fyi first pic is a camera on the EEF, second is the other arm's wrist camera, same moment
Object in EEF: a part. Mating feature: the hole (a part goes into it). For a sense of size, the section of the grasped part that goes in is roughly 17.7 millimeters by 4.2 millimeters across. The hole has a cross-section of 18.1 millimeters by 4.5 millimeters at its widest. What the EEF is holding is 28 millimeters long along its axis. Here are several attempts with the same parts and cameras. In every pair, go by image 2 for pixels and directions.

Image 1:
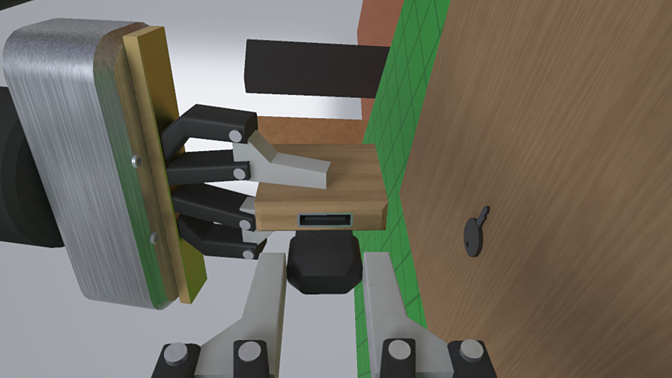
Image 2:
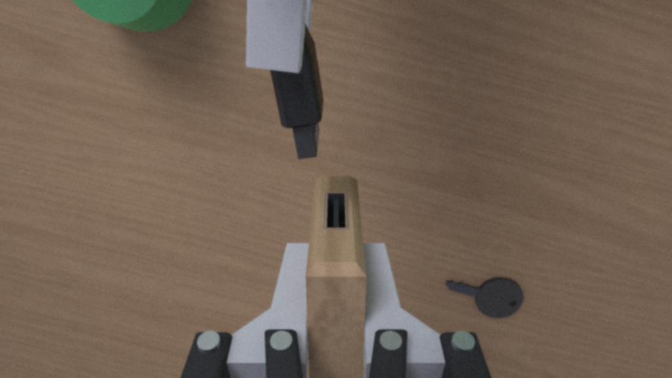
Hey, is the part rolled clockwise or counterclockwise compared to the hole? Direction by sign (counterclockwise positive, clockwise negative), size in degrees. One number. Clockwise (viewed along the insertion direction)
0

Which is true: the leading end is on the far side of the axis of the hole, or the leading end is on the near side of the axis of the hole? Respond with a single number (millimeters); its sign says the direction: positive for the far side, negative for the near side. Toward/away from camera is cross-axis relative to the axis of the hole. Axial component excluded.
-0.2

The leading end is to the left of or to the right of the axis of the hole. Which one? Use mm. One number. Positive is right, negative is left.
-6.3

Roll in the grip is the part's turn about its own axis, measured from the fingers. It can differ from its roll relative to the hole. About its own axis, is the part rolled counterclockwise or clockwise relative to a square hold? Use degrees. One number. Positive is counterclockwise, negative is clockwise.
0

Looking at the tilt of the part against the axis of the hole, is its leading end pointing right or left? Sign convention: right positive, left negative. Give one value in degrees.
8
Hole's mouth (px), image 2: (336, 209)

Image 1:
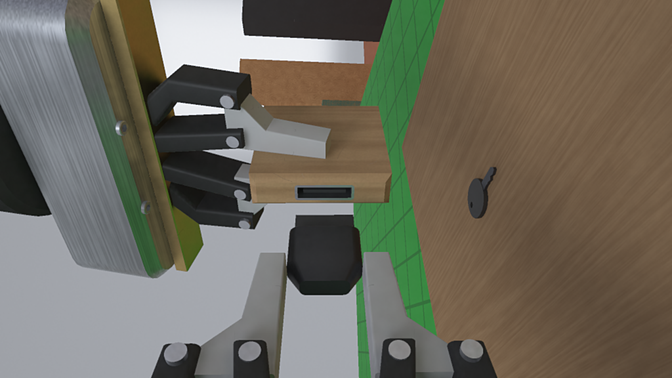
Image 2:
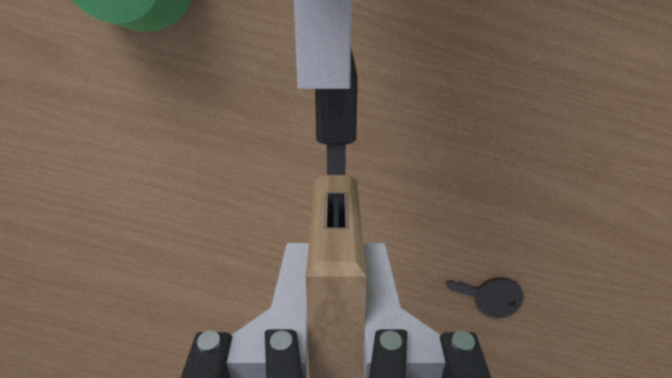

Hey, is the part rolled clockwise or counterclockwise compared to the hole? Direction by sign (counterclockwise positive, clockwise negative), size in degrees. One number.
0

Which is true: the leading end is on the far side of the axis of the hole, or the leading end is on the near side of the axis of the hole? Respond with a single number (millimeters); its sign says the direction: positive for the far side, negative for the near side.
0.0

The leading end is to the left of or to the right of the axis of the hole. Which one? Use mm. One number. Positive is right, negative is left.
0.0

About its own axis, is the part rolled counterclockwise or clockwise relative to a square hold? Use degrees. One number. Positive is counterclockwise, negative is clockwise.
0

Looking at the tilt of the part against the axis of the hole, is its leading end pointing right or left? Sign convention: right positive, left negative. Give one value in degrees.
0
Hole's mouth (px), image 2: (336, 209)
